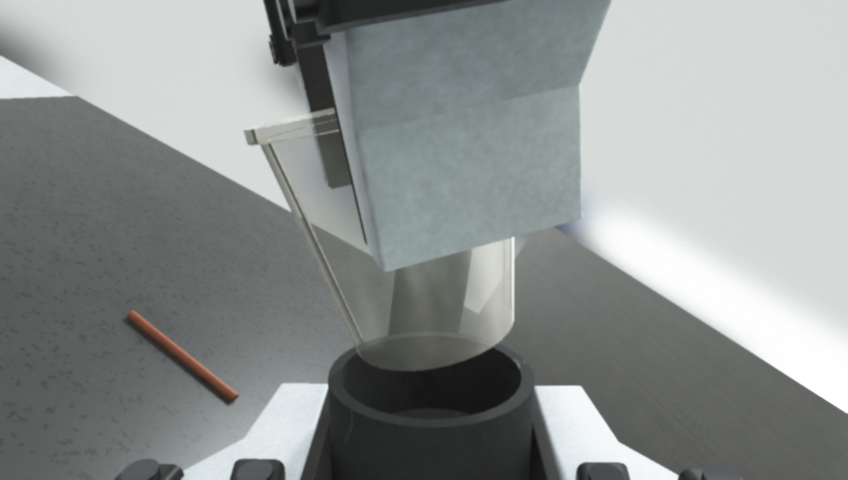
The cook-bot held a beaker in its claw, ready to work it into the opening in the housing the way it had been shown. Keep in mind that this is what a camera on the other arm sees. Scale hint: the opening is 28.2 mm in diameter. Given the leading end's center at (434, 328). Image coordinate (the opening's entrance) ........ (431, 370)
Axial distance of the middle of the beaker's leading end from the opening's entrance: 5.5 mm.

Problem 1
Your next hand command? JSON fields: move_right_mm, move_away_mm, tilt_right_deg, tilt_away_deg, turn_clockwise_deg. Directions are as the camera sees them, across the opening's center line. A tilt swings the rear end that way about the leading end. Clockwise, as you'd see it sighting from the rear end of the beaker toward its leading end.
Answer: {"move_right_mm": -0.5, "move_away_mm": -4.2, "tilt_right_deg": 12, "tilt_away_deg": 4, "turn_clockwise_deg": 0}
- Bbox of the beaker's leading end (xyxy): [357, 294, 513, 371]
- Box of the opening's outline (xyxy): [341, 335, 521, 418]
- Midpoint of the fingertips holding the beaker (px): (417, 193)
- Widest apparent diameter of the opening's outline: 180 px
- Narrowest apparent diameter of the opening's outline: 83 px
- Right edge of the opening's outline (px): (520, 371)
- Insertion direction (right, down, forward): [-0.01, 0.97, 0.24]
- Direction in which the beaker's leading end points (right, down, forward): [0.20, 0.94, 0.29]
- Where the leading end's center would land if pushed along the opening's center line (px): (434, 359)
